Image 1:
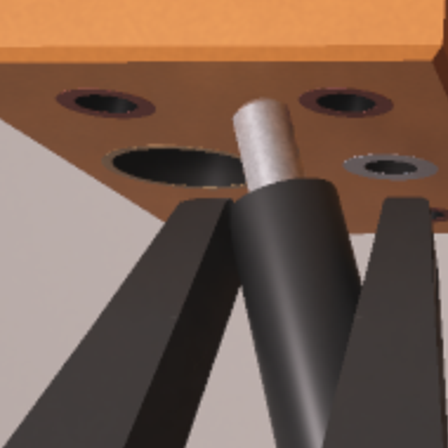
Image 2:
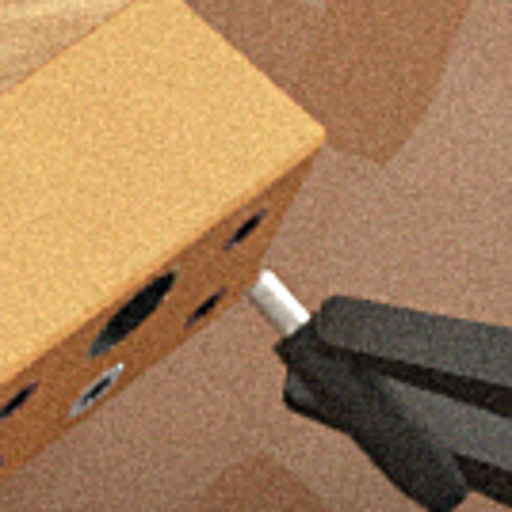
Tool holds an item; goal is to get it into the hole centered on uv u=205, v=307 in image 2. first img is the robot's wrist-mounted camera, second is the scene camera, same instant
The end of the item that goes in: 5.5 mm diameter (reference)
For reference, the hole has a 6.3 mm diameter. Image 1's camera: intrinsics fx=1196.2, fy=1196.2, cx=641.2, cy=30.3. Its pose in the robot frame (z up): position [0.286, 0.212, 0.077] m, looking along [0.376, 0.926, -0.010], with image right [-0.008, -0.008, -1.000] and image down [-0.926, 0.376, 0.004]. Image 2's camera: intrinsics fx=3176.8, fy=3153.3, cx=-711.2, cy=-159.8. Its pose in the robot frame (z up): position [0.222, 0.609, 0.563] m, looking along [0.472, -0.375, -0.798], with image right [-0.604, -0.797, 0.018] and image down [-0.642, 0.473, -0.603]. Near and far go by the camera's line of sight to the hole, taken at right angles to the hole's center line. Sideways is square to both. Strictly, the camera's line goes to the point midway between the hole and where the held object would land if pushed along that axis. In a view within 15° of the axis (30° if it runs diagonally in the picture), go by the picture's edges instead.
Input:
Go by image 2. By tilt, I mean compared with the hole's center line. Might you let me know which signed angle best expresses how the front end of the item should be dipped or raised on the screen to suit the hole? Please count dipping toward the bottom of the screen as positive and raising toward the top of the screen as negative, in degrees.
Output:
+5°

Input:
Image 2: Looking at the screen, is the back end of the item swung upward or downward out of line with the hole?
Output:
downward

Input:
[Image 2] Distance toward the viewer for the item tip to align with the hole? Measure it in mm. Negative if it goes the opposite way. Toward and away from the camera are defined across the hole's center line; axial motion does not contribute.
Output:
-3.3

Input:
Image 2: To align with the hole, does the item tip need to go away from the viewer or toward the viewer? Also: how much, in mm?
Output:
3.3 mm away

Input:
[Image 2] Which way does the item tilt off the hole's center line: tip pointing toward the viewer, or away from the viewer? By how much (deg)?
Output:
20° toward

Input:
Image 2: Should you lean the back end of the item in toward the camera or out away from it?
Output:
toward
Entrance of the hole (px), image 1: (346, 102)
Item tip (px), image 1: (259, 107)
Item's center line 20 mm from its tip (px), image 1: (303, 289)
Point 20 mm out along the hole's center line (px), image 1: (329, 292)
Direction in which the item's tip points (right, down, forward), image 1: [-0.35, -0.82, 0.45]
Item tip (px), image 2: (251, 277)
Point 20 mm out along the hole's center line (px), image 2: (297, 396)
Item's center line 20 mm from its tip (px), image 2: (336, 373)
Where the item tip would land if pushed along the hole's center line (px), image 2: (240, 267)
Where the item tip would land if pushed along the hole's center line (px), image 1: (262, 85)

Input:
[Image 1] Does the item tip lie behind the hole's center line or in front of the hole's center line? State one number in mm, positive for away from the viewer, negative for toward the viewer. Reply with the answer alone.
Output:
-3.4

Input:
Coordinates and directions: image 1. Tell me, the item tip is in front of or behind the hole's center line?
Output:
In front

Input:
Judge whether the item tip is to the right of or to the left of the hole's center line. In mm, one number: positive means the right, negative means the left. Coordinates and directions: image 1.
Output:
-8.6

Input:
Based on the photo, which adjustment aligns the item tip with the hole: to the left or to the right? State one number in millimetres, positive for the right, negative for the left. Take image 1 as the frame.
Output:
8.6

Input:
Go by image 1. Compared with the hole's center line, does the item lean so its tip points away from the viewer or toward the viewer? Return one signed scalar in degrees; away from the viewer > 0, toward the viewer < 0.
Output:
12

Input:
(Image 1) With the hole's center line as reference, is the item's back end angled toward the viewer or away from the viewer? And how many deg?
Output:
12° toward
